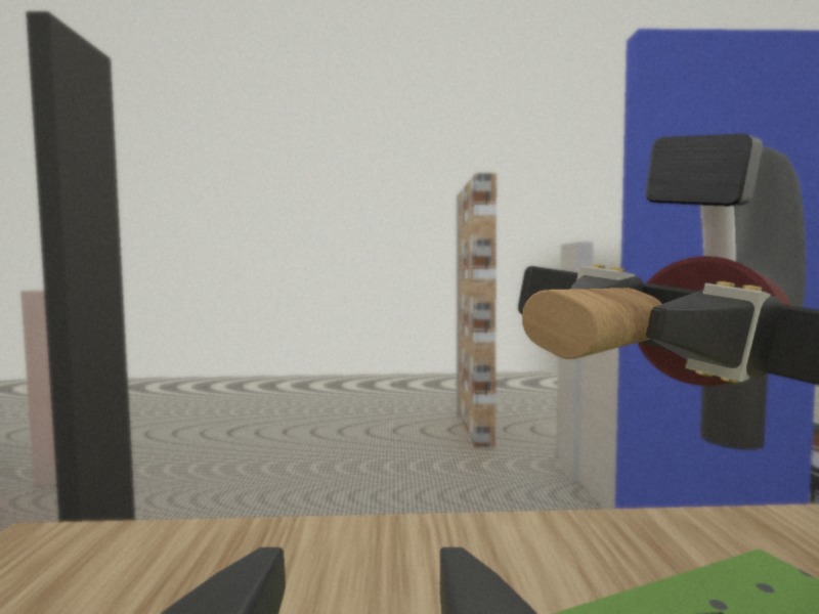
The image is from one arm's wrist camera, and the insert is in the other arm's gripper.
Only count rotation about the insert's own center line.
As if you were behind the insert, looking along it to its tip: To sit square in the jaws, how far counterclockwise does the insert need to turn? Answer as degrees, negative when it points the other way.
-13
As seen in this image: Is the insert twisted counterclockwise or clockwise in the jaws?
Clockwise
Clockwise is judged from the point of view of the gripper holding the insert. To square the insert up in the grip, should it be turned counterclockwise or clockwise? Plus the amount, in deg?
13° clockwise
